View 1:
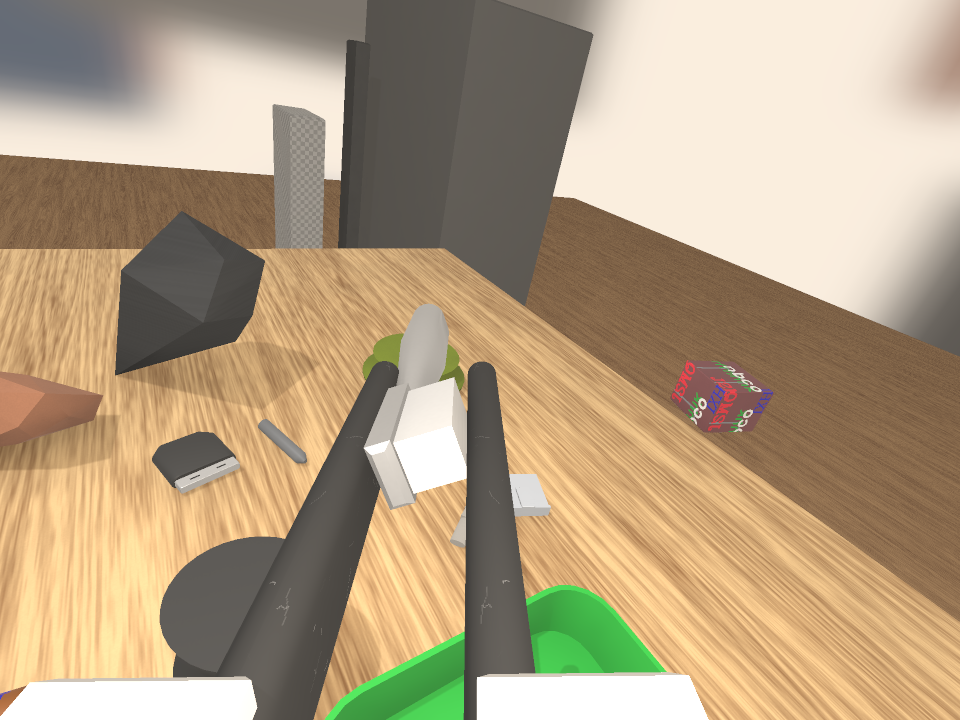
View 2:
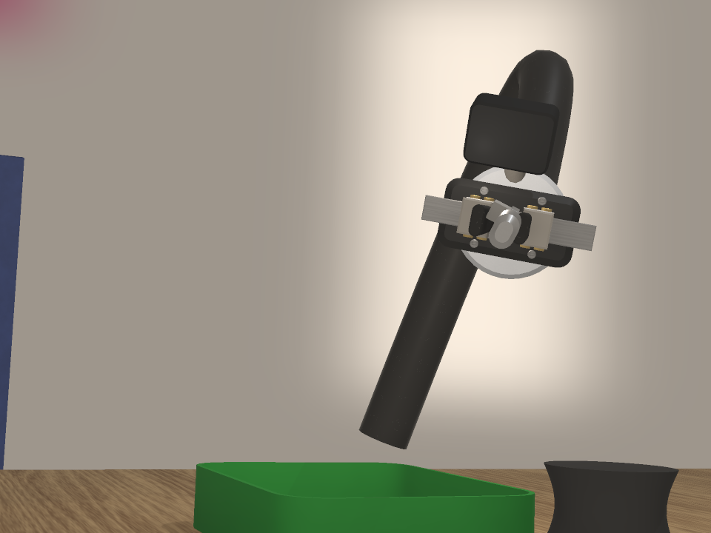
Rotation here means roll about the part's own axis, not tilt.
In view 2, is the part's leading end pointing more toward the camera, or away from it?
Toward

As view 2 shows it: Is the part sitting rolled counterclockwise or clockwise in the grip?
Clockwise

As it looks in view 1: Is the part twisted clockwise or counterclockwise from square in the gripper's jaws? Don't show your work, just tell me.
Counterclockwise
